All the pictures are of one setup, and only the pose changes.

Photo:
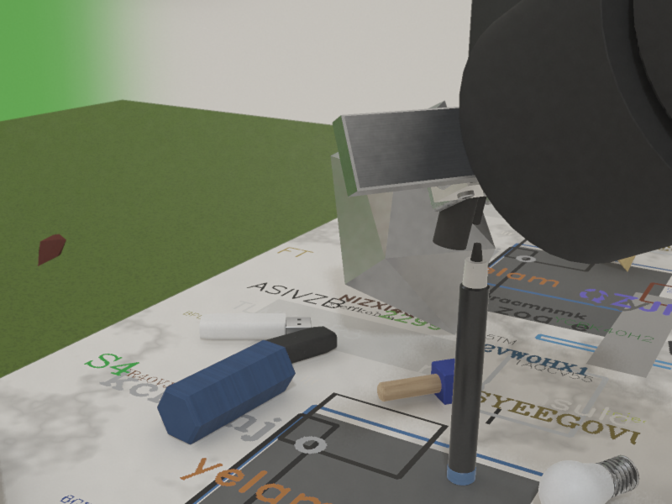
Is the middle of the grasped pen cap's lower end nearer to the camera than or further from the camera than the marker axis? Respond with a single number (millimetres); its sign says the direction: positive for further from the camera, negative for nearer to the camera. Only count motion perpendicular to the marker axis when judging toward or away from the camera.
-7.3

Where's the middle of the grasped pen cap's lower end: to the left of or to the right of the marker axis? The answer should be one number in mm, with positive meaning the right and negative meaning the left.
-8.8
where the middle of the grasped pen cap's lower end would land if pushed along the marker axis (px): x=448, y=249

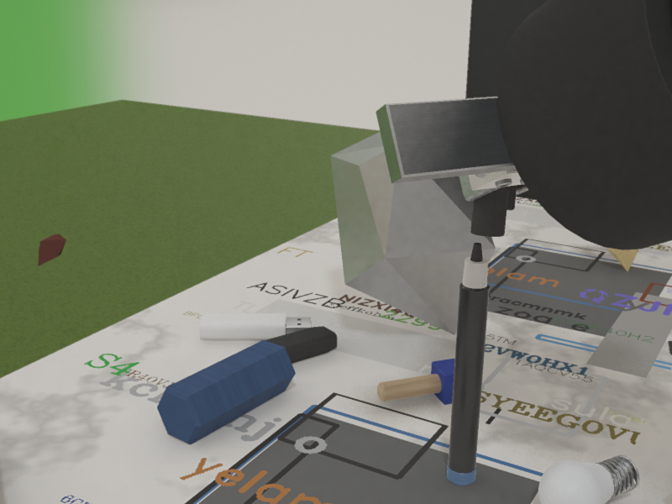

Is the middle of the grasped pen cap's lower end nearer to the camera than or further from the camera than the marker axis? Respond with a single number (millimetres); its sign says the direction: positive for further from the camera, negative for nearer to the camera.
0.7

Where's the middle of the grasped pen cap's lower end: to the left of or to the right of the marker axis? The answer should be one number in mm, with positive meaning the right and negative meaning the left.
2.8
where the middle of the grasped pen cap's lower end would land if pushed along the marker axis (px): x=486, y=243
